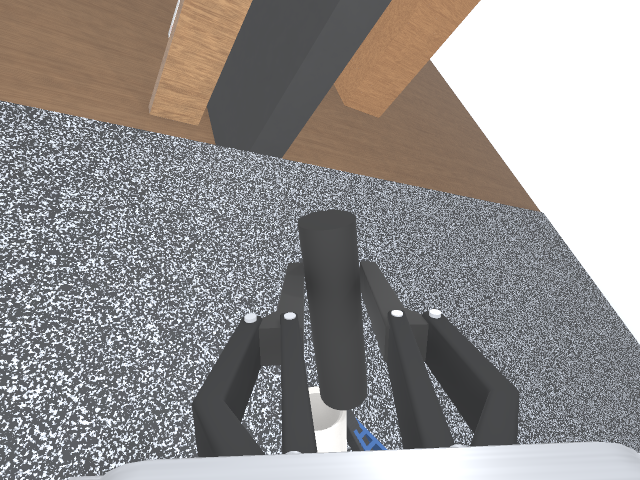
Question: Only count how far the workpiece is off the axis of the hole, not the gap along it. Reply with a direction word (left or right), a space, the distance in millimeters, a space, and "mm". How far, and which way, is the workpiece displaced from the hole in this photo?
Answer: right 18.0 mm
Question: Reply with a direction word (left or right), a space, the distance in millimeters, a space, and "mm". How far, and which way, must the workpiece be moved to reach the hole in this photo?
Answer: left 18.0 mm
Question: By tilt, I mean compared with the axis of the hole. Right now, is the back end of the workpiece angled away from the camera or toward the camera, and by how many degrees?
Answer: Toward the camera, 4 degrees
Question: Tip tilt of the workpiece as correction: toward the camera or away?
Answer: As correction, the tip should be tilted 4° toward the camera.
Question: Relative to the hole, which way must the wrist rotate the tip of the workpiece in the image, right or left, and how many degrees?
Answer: Left, 4 degrees
